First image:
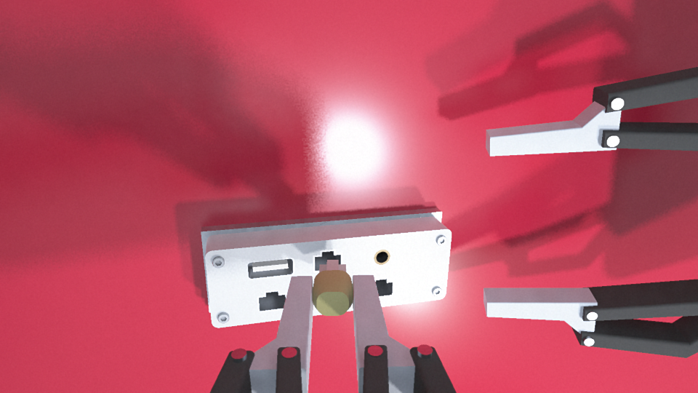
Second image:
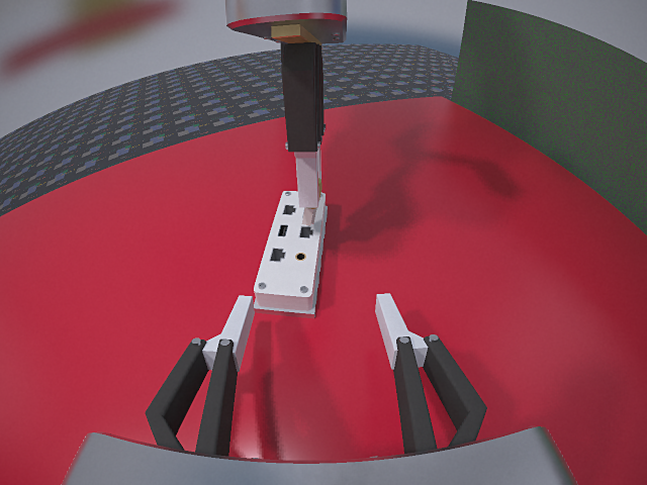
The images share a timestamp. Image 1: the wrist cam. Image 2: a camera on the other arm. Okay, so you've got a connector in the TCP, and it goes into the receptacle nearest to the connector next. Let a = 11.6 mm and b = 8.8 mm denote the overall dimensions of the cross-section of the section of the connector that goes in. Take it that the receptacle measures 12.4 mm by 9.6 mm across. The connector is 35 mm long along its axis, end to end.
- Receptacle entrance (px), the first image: (327, 262)
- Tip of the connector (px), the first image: (332, 271)
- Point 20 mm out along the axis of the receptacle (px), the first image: (337, 284)
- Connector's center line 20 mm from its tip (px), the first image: (332, 288)
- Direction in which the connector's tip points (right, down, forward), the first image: [-0.03, -0.19, 0.98]
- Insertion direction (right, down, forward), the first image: [-0.23, -0.33, 0.91]
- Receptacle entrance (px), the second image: (305, 232)
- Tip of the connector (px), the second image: (307, 221)
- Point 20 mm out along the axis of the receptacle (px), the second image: (304, 212)
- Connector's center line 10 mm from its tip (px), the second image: (309, 210)
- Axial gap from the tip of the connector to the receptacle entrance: 11.2 mm
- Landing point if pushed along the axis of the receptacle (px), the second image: (307, 232)
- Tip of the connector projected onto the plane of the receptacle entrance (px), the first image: (327, 259)
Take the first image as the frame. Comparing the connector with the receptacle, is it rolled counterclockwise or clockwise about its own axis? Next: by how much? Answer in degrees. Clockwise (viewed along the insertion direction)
0.0 degrees
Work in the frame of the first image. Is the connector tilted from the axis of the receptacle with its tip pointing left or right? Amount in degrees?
8.0 degrees right
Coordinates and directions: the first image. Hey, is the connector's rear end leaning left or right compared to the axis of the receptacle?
Left
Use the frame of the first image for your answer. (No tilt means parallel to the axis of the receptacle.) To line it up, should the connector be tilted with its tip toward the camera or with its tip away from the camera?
Tilt it 12.7° with its tip toward the camera.
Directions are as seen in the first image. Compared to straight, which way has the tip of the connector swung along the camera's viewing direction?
Away from the camera
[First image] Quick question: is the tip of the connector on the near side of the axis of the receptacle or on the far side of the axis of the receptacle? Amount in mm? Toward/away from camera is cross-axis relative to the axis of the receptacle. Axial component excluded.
1.5 mm to the near side
